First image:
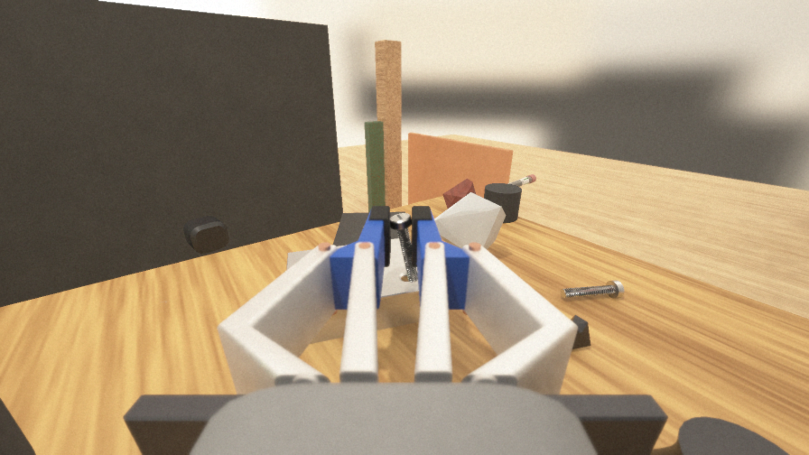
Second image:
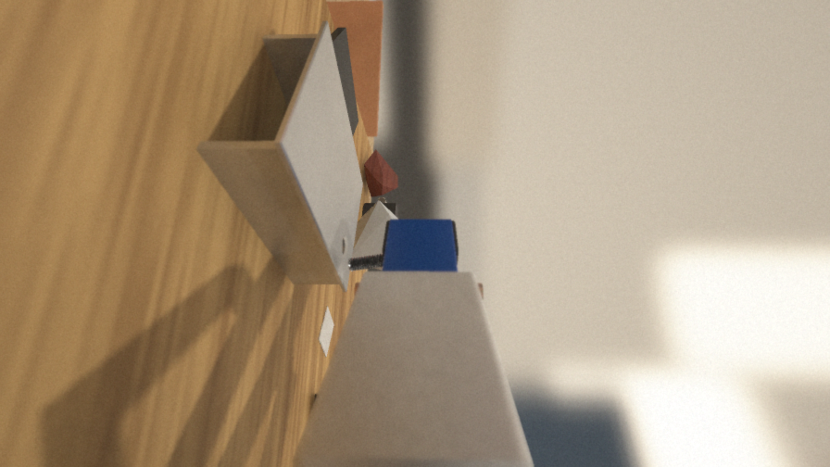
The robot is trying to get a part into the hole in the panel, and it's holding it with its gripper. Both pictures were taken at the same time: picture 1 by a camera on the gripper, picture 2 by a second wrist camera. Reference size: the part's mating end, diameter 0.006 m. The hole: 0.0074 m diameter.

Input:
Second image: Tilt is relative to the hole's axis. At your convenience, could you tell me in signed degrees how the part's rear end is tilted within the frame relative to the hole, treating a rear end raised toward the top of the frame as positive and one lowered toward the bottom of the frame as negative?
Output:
+8°

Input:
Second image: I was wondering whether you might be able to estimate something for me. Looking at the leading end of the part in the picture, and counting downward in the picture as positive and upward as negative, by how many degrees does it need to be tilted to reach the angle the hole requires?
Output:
-8°

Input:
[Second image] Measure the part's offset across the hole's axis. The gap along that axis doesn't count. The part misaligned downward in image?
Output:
Yes

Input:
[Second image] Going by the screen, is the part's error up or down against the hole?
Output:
The error is down on the screen.

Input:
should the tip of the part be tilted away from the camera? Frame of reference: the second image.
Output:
no

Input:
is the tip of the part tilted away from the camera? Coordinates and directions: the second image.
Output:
yes

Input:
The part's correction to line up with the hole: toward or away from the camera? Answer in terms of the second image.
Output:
Away
